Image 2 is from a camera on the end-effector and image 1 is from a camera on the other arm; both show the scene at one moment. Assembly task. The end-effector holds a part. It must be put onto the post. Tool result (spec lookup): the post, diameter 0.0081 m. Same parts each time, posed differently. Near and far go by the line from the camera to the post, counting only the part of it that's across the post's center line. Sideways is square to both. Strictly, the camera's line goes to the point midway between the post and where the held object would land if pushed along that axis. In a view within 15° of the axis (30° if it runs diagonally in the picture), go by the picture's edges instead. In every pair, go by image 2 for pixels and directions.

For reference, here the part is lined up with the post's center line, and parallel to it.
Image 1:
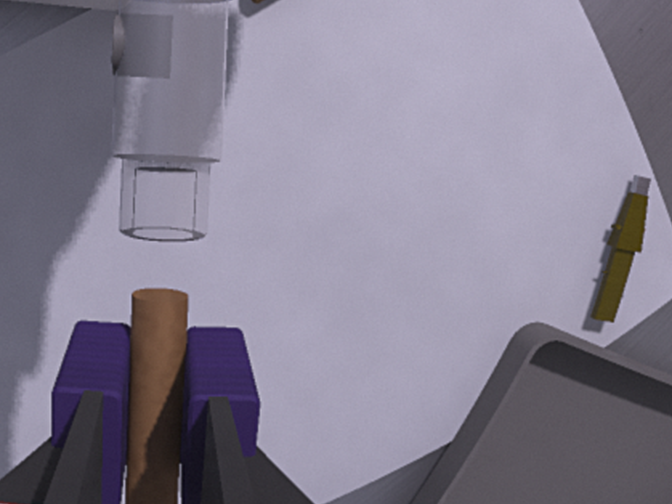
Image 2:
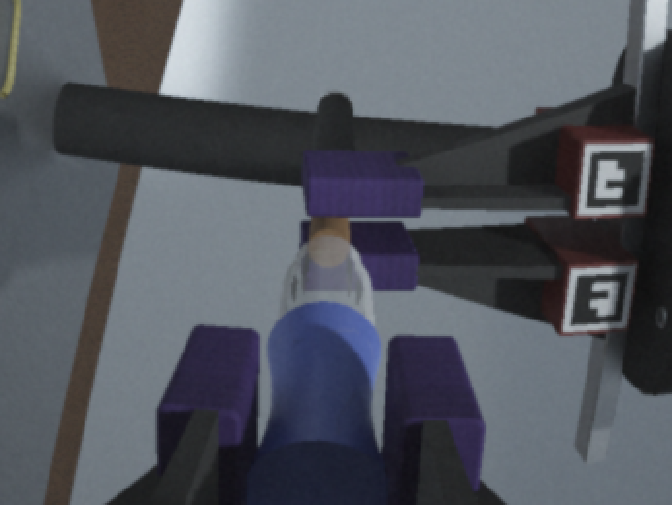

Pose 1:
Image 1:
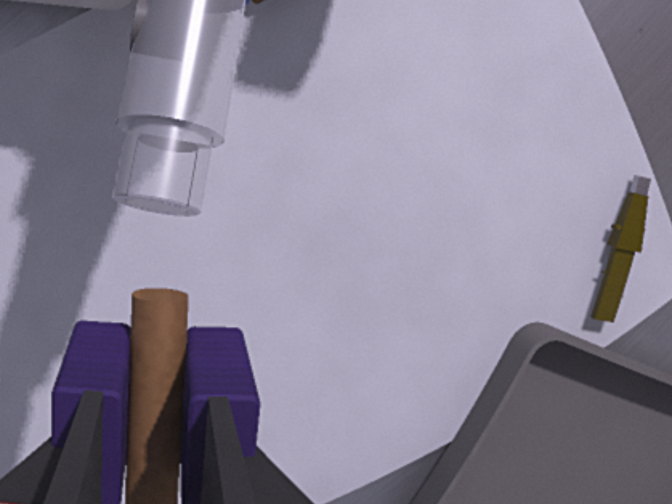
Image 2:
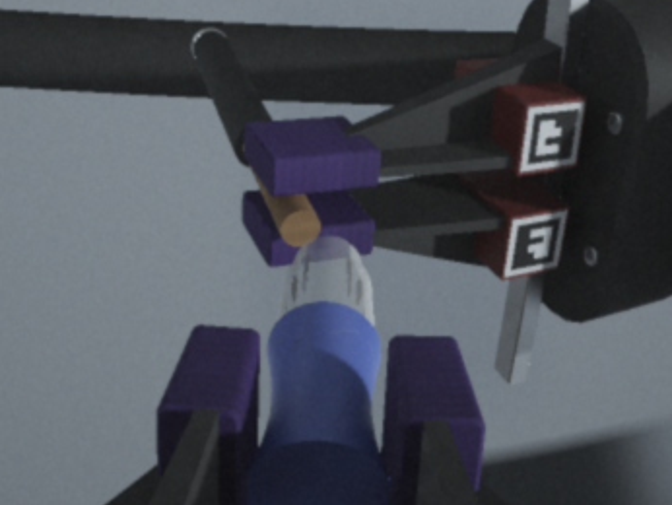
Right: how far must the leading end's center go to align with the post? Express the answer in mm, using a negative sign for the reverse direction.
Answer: -1.3
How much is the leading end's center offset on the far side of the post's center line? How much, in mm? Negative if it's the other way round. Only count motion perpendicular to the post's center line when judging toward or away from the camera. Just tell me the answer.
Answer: 1.9
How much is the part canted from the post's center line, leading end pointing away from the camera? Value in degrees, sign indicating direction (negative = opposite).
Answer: 15
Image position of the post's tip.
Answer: (300, 228)
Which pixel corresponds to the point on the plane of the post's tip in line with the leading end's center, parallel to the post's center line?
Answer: (310, 233)
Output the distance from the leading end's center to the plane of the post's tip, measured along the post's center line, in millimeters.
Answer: 13.1

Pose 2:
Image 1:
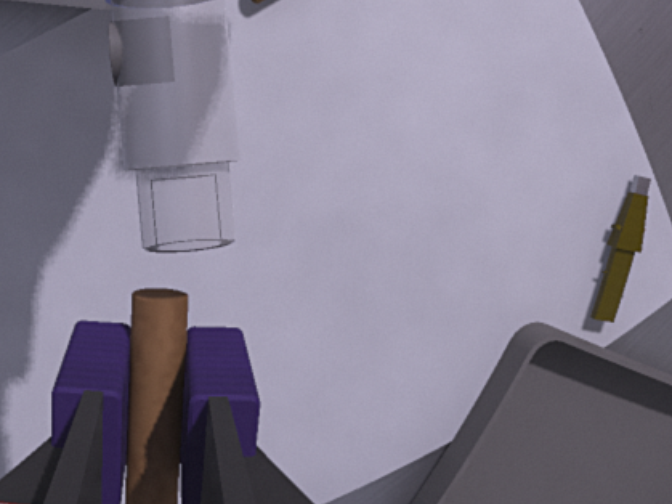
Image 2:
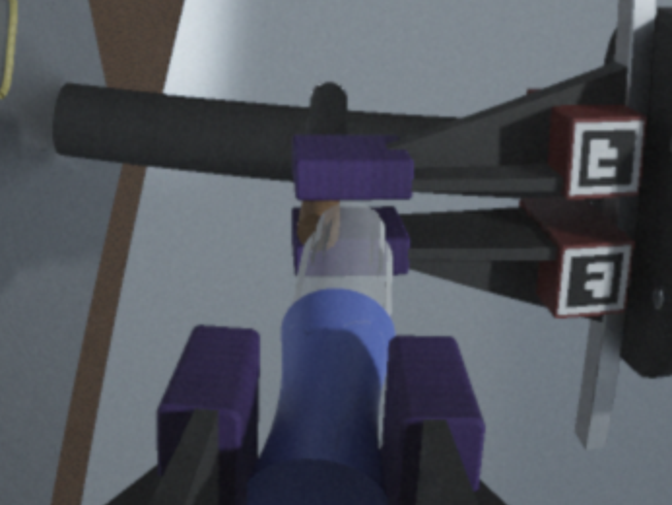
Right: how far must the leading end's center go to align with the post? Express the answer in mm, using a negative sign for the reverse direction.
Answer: -6.1
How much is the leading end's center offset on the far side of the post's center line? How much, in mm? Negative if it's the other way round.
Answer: -3.6
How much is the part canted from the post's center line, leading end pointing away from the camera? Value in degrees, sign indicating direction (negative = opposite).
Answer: -8
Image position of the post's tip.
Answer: (318, 232)
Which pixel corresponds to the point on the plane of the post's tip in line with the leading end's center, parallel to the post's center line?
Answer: (350, 216)
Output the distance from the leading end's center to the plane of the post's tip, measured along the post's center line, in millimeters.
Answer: 8.6

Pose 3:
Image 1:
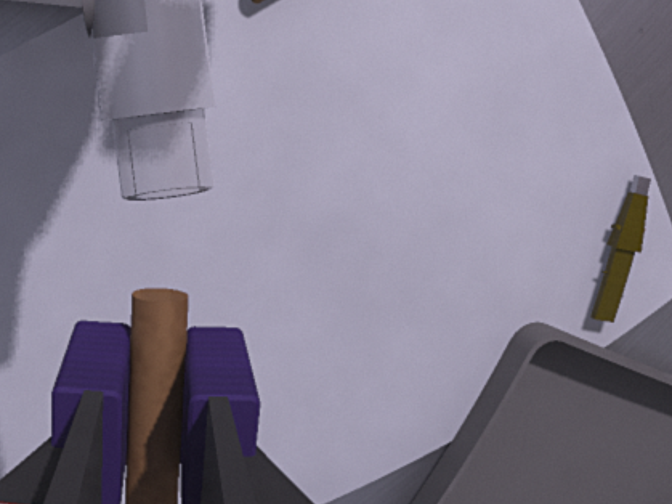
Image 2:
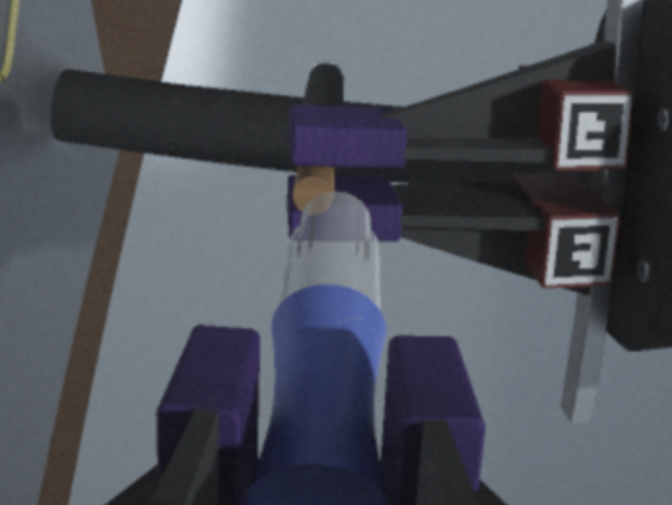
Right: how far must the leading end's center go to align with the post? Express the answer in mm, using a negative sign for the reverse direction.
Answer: -4.6
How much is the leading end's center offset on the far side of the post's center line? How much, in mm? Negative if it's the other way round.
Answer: -0.5
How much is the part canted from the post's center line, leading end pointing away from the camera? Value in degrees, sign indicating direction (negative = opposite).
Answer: -10
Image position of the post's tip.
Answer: (313, 195)
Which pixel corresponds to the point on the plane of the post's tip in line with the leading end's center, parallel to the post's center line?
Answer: (336, 194)
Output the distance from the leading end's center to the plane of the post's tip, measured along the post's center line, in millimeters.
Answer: 15.4

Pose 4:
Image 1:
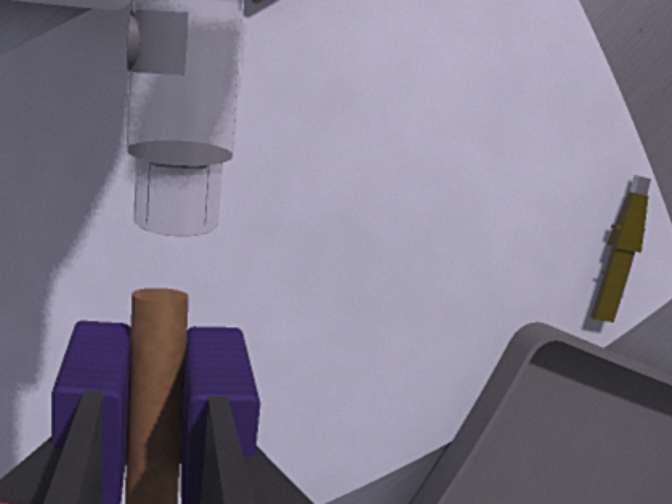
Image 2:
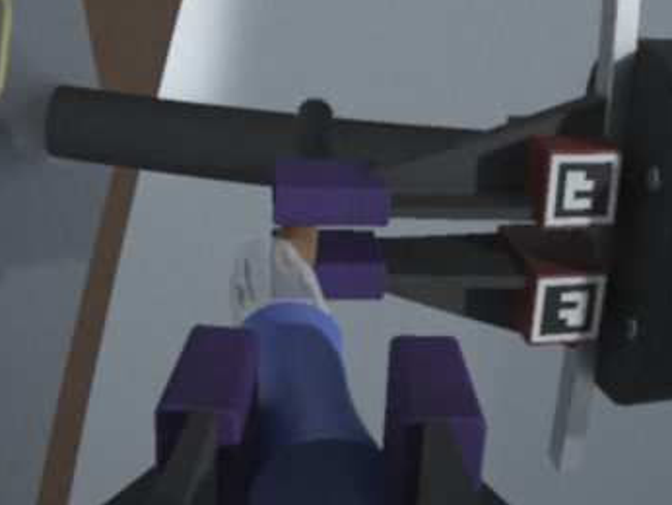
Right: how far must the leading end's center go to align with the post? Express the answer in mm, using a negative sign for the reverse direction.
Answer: 4.8
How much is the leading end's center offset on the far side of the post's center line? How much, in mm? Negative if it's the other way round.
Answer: -1.2
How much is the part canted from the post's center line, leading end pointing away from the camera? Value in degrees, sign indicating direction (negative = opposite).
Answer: 2
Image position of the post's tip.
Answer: (294, 257)
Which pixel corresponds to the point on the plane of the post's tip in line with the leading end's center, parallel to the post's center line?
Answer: (271, 247)
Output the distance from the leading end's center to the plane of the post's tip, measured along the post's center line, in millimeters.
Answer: 9.9

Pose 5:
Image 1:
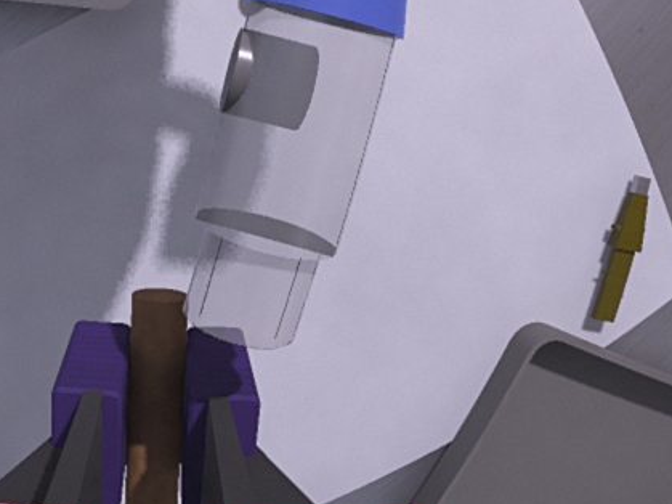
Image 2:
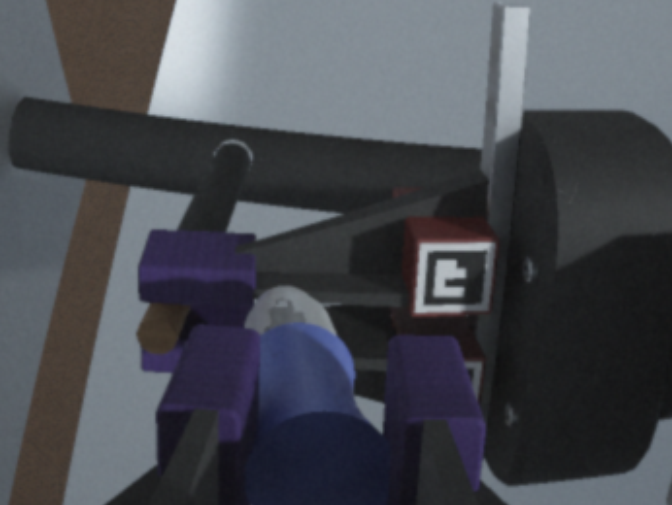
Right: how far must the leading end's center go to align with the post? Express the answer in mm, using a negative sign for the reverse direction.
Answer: -22.5
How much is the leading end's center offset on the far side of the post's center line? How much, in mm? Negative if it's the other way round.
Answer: -14.4
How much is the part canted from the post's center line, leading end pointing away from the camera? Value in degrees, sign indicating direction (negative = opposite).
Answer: 13
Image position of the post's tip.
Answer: (156, 337)
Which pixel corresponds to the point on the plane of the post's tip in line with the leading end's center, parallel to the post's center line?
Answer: (285, 309)
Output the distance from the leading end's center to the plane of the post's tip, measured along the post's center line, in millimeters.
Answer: 3.6
